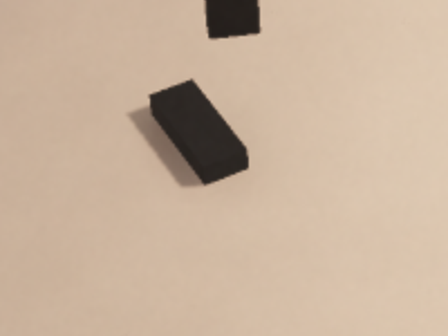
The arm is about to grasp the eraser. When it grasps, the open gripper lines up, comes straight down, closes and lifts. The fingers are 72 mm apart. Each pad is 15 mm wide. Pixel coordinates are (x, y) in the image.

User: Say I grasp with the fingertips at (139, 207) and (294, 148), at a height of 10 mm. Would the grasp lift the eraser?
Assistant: No
